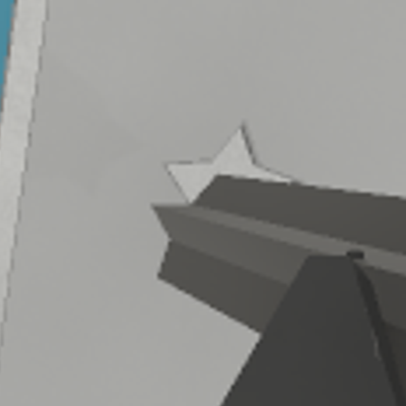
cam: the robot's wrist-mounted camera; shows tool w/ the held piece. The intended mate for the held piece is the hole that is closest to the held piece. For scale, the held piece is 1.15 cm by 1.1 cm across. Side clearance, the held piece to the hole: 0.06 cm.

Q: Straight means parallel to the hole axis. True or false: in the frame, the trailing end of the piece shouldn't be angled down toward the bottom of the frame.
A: False
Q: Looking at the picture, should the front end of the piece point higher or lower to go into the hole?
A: higher
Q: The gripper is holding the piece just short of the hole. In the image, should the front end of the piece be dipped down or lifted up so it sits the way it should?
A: up
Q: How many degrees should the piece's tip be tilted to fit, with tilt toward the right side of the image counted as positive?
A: 4°
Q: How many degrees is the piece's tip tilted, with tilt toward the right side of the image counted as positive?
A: -4°
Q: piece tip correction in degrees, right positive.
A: 4
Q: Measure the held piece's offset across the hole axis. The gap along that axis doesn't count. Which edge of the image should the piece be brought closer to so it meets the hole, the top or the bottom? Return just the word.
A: top
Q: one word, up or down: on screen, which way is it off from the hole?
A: down
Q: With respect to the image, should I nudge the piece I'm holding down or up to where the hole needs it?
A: up
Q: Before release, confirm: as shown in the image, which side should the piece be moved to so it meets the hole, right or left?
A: Right
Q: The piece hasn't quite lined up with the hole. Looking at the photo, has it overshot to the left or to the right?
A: It has overshot to the left.
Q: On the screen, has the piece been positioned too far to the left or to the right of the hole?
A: It has been positioned too far to the left.
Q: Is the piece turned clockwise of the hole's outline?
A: Yes.
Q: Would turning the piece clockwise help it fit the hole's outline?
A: No.
